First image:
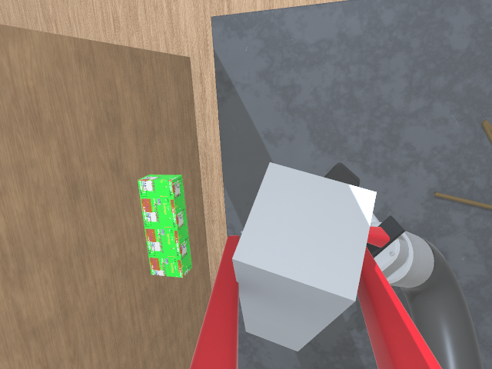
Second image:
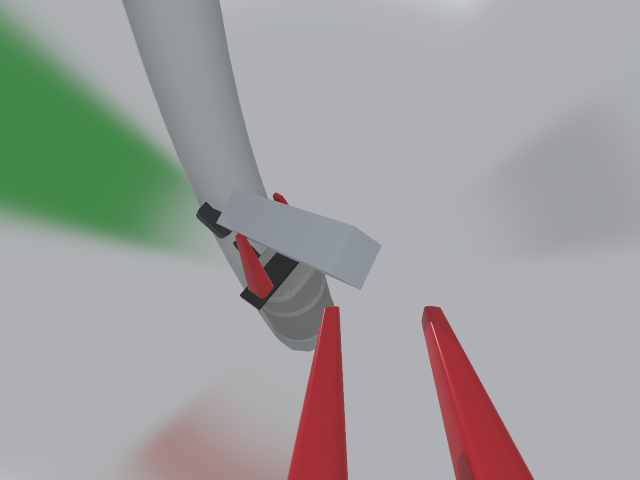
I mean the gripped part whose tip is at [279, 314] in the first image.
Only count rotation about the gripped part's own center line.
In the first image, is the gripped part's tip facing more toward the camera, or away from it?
Away
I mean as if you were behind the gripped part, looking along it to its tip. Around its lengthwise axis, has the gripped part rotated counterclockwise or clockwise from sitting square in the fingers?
Clockwise
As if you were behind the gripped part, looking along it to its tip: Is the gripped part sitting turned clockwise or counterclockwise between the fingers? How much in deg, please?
Clockwise, 20 deg
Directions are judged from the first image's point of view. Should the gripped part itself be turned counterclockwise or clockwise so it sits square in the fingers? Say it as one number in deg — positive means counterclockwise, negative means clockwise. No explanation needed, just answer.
+20
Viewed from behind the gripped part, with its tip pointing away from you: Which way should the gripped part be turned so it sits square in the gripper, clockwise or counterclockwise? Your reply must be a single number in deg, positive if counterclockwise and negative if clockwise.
+20
